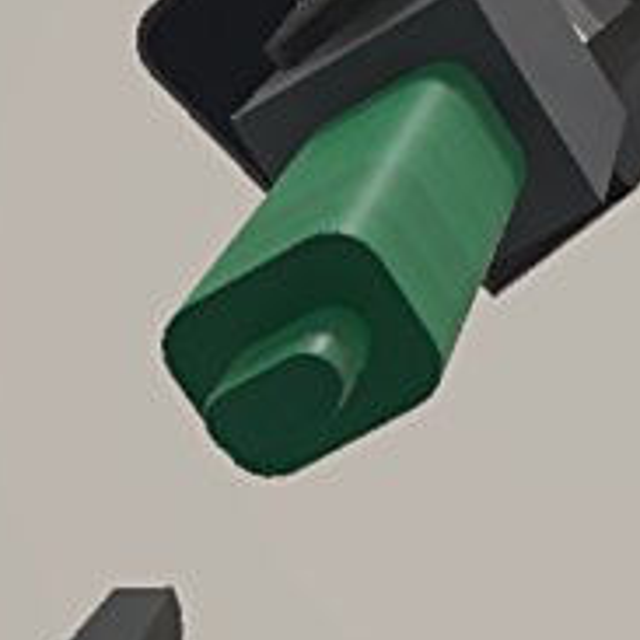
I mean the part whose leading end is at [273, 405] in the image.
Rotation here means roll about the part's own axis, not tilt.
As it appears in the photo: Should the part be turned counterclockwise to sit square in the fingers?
Yes

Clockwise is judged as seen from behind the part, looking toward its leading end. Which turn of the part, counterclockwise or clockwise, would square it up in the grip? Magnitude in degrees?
Clockwise, 10 degrees

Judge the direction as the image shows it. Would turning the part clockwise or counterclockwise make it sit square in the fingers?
Counterclockwise

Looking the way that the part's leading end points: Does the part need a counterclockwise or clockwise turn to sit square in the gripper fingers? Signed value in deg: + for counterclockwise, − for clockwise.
-10
